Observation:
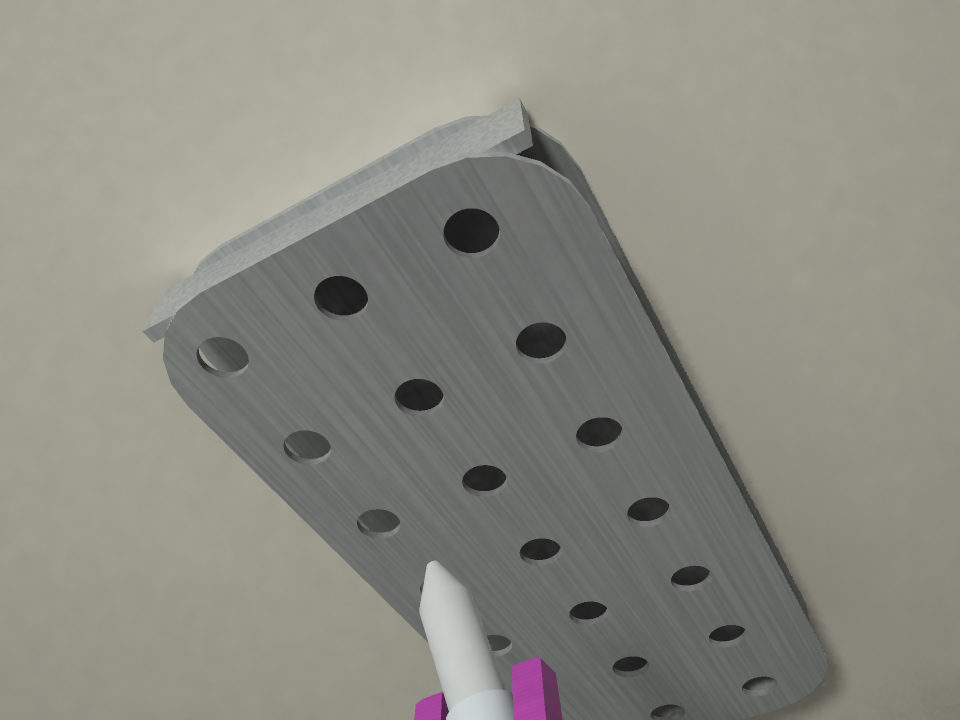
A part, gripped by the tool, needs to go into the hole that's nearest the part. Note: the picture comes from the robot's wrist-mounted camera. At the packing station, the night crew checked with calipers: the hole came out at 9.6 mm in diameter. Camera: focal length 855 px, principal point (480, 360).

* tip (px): (433, 565)
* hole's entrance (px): (419, 397)
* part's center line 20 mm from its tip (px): (470, 677)
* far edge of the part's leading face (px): (432, 569)
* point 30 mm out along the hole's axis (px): (412, 514)
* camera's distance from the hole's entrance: 16.7 cm
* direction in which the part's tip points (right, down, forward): [-0.30, -0.62, 0.73]
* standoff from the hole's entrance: 40.7 mm
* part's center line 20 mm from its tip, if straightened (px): (429, 680)
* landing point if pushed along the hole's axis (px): (437, 397)
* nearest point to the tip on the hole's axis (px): (409, 565)
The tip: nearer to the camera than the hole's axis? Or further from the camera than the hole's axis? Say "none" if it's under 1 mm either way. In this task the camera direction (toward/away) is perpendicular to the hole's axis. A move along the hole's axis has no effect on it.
none
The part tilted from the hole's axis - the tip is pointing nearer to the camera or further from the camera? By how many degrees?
nearer, 1.4°
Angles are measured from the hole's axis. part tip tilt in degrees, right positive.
-16.4
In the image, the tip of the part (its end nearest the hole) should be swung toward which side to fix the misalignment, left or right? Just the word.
right
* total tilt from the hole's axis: 16.5°
